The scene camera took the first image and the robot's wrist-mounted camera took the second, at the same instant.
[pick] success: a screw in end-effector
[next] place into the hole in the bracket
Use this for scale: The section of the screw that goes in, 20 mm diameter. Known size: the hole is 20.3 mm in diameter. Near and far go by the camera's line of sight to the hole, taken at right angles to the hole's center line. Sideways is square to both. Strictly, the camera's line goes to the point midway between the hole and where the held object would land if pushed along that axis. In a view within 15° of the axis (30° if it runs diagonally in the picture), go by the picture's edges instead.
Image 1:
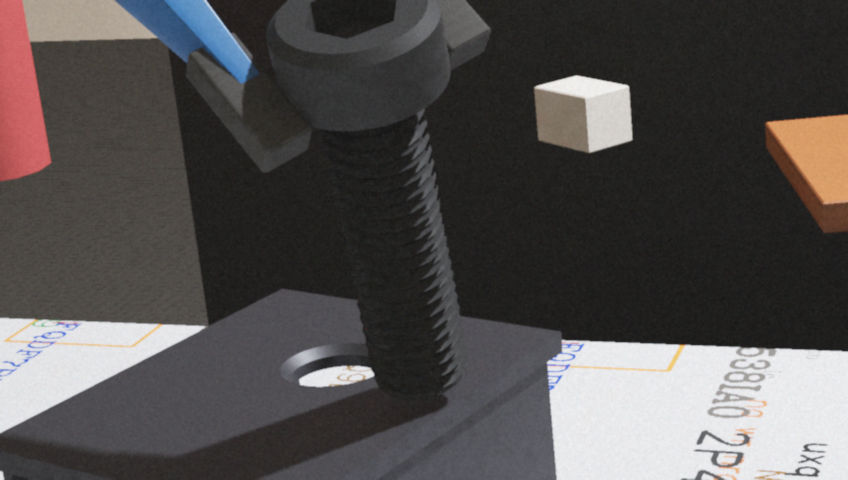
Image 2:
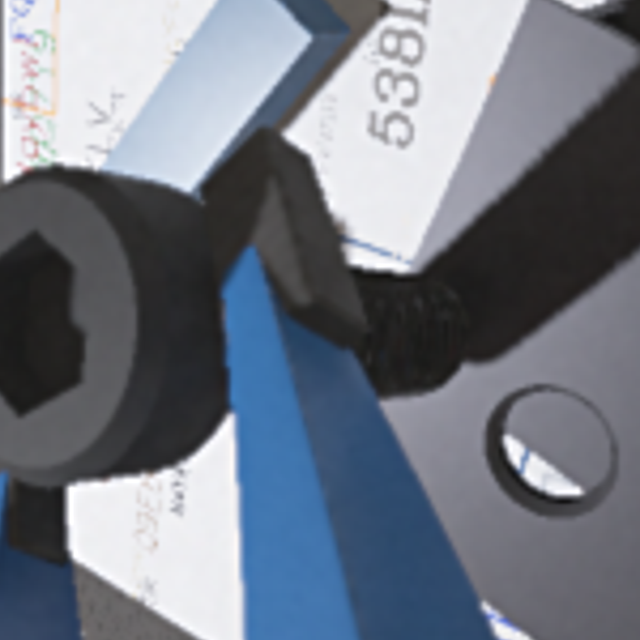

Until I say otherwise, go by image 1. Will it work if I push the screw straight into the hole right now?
Not yet. Swing the screw's rear end 4° to the right and 20° away from the viewer, pivoting on its tip. Move the screw 18 mm to the left and 23 mm away from the viewer. Then push it straight in.
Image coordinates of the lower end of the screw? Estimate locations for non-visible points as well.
(420, 369)
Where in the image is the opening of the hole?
(335, 364)
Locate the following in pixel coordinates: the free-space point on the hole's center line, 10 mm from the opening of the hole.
(330, 321)
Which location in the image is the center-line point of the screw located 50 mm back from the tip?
(382, 172)
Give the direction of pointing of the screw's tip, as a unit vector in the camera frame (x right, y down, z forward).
[0.14, 0.78, 0.61]
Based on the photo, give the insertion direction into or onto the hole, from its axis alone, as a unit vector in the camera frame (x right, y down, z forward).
[0.10, 0.95, 0.30]
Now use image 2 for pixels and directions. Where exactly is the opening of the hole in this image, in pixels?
(550, 453)
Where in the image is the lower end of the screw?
(416, 335)
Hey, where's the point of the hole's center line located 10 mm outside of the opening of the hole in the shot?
(528, 480)
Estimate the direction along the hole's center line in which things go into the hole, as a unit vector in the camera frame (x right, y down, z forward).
[0.69, -0.30, 0.66]
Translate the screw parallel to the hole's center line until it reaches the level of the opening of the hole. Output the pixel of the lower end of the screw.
(432, 323)
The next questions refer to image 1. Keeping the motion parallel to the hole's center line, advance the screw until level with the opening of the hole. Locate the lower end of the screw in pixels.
(423, 396)
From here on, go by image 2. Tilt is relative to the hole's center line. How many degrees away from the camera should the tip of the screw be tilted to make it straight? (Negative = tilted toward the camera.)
-16°
